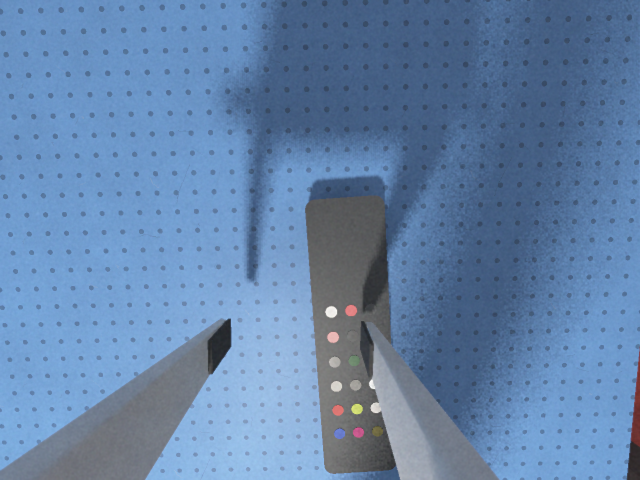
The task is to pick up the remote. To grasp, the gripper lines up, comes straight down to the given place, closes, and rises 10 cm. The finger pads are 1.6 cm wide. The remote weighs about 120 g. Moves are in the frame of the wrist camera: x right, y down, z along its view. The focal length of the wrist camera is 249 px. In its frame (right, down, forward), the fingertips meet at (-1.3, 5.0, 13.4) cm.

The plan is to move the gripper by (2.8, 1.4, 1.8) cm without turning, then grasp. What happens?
The fingers miss it, and close on air.

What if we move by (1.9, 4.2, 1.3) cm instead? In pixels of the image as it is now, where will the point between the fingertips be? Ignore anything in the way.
(329, 396)

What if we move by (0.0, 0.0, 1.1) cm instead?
(297, 326)

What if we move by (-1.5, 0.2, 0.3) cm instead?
(268, 334)

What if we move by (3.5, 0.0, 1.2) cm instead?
(357, 325)
